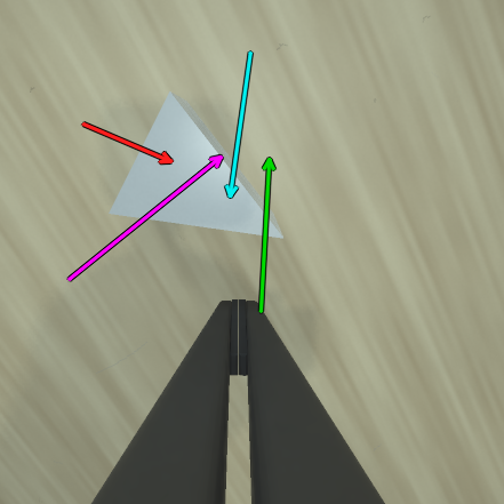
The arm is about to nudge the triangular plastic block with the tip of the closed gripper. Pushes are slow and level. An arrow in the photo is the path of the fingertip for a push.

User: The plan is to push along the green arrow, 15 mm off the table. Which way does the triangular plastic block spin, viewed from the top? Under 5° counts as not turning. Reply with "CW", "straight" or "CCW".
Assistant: CCW
